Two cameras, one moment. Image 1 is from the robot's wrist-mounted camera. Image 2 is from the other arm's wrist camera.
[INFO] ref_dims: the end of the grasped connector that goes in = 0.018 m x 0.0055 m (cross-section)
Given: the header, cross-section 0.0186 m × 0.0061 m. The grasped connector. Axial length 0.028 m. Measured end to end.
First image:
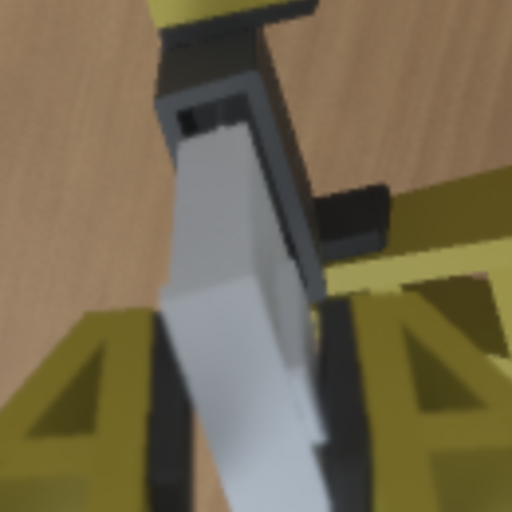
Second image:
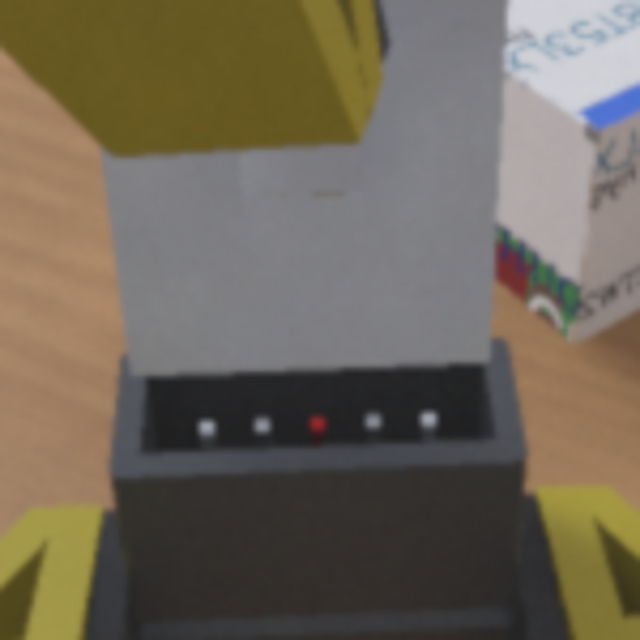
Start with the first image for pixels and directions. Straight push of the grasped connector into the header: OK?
Yes. It's lined up and straight, so guide it straight in.
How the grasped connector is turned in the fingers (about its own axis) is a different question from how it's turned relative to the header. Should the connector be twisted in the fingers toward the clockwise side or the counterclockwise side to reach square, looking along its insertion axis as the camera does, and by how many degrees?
the clockwise side, 14 degrees
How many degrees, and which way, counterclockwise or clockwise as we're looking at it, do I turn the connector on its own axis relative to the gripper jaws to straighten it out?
14 degrees clockwise
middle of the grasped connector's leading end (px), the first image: (244, 230)
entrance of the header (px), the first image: (242, 201)
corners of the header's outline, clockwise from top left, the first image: (174, 111), (245, 91), (308, 287), (239, 307)
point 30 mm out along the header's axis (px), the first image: (250, 397)
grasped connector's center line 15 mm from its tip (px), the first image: (248, 323)
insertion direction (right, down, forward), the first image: [-0.06, -0.25, 0.97]
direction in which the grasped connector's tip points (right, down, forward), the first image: [-0.06, -0.25, 0.97]
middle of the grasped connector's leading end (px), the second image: (309, 335)
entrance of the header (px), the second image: (317, 403)
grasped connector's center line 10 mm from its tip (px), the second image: (303, 183)
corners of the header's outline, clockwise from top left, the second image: (146, 369), (483, 356), (496, 440), (139, 454)
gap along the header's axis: 5.1 mm
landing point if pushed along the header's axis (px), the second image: (311, 404)
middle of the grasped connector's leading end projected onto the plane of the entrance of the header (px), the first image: (243, 204)
